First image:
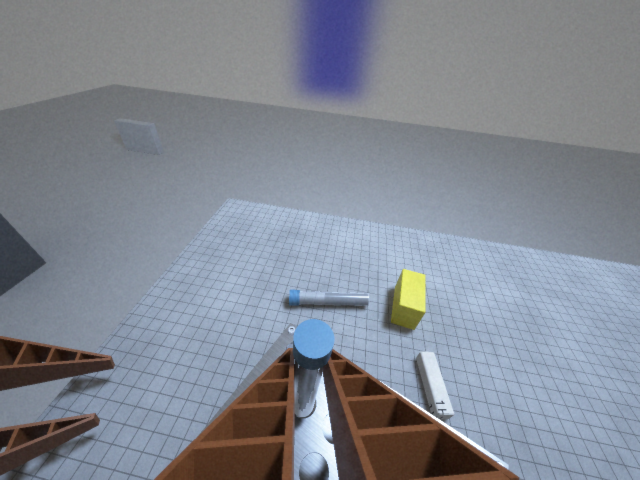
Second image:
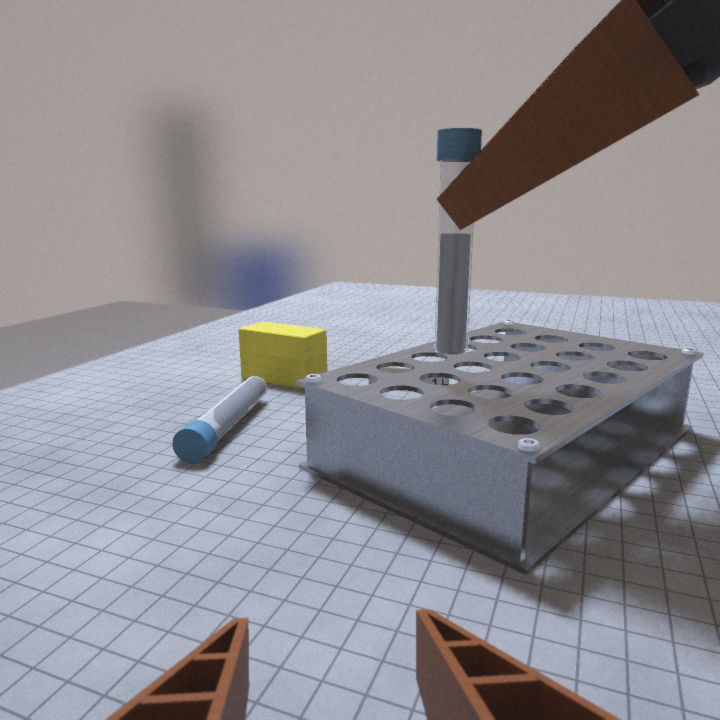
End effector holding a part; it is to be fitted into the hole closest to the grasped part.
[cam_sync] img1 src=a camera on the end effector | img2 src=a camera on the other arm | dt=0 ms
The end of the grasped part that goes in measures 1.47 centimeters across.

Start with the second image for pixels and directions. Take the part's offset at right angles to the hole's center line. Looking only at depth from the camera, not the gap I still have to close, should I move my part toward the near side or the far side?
Toward the far side.

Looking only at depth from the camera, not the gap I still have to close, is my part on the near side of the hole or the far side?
It's on the near side.

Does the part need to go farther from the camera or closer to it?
Farther from the camera, by 1.2 mm.

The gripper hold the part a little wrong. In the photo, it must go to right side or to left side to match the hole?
Left side

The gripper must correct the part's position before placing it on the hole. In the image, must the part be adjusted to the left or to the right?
To the left

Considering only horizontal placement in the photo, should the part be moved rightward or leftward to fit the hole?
It should be moved leftward.
